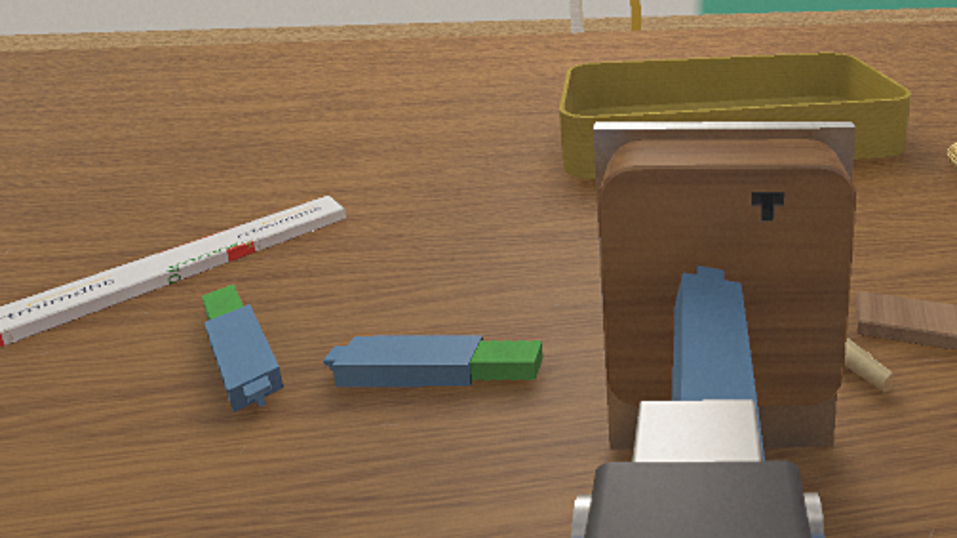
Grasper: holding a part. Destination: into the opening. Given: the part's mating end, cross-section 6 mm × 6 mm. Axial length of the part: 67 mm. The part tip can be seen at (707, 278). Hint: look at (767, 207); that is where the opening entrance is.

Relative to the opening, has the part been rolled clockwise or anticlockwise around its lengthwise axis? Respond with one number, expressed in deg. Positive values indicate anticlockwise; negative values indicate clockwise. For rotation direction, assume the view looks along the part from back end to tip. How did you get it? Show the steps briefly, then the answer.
Across its tip, its midline runs from (693, 276) to (720, 280)
Matched to the opening, that would run from (693, 278) to (720, 278)
So it's rolled about 13° clockwise
Answer: -13
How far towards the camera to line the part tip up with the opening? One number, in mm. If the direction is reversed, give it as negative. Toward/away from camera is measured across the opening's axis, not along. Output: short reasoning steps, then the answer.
Tip at (707, 278), opening at (767, 207)
Gap along the axis ≈ 2.5 mm
Pushed straight in, it lands at (706, 271)
Its miss has a component of 56.7 px further from the camera
Scale that way ≈ 3.98 px/mm
Offset = 56.7 / 3.98 = 14.2 mm
Answer: 14.2
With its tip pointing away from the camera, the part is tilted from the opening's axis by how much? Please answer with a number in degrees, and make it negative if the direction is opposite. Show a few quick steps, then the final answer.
If it were straight, the part would be seen about 36° from end-on
It's seen about 37° from end-on
Its back end leans 37 - 36 = 1° further from the camera, so its tip points nearer to the camera
Answer: -1
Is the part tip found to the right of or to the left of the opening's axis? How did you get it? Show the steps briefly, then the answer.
Tip at (707, 278), opening at (767, 207)
Gap along the axis ≈ 2.5 mm
Pushed straight in, it lands at (706, 271)
Its miss has a component of 68.5 px to the left
Scale that way ≈ 4.5 px/mm
Offset = 68.5 / 4.5 = 15.2 mm
Answer: left
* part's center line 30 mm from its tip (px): (712, 391)
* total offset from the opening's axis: 20.8 mm
